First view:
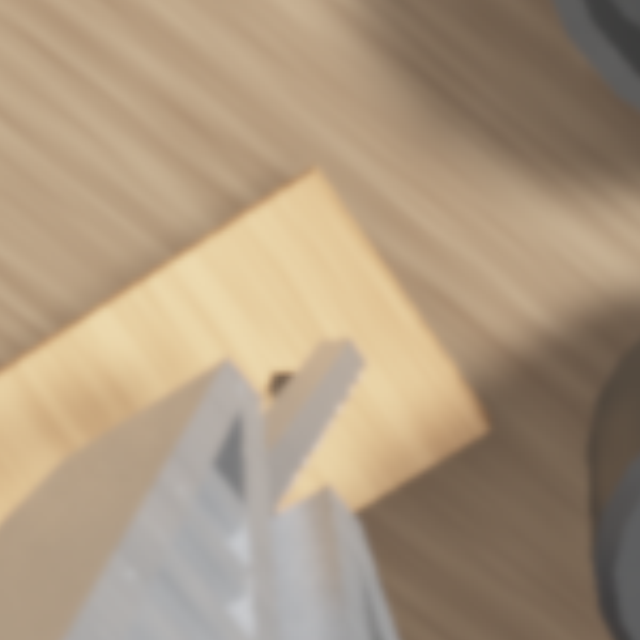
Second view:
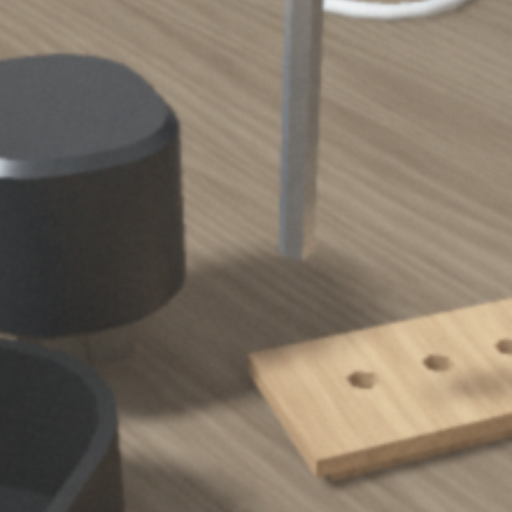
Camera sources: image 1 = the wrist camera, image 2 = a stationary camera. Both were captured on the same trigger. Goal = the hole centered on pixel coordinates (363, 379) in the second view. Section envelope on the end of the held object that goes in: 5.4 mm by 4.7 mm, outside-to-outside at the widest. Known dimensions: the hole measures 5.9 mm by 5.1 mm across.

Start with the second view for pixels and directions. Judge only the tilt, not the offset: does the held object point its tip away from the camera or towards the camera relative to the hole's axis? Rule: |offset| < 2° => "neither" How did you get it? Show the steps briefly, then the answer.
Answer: If it were straight, the held object would be seen about 61° from end-on
It's seen about 53° from end-on
Its back end leans 61 - 53 = 8° towards the camera, so its tip points away from the camera
=> Away
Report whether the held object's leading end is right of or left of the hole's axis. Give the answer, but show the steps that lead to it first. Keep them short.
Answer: Tip at [296, 251], hole at [363, 379]
Gap along the axis ≈ 32.0 mm
Pushed straight in, it lands at [296, 423]
Its miss has a component of 66.5 px left
Scale that way ≈ 6.03 px/mm
Offset = 66.5 / 6.03 = 11.0 mm
=> Left
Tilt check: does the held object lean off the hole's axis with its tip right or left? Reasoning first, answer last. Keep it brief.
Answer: Tip at [296, 251]
30 mm back along its center line: [301, 82]
If it were straight, that would be at [295, 69]
The difference has a component of 6.9 px right
At about 7.06 px/mm, that's 6.9 / 7.06 = 1.0 mm
Its back end leans asin(1.0 / 30) = 2° that way, so its tip points left
=> Left
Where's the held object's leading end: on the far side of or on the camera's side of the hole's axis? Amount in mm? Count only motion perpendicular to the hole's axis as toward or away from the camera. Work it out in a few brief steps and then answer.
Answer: The second view: tip at [296, 251], hole at [363, 379]
The first view: tip at [338, 363], hole at [287, 395]
Let g be the gap along the axis, d the offset away from the second view's camera, and s the offset to the right in the second view
s ≈ -11.0 mm
In the second view it looks 19.2 mm out along the axis: 0.83 g + 0.56 d + 0.01 s = 19.2
In the first view it looks -4.0 mm out along the axis: 0.36 g + 0.82 d + 0.44 s = -4.0
Solving: g = 32.1 mm, d = -13.1 mm
=> 13.1 mm to the camera's side
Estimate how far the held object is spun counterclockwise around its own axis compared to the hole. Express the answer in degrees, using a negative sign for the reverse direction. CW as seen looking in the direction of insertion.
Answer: 0
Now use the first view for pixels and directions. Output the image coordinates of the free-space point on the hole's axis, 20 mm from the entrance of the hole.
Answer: [266, 466]
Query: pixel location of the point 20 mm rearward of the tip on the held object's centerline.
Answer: [303, 413]
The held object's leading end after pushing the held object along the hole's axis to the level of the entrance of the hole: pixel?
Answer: [364, 259]
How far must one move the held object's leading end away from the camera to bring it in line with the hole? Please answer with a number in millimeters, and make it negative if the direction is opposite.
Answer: 16.6
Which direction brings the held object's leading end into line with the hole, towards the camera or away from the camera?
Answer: Away
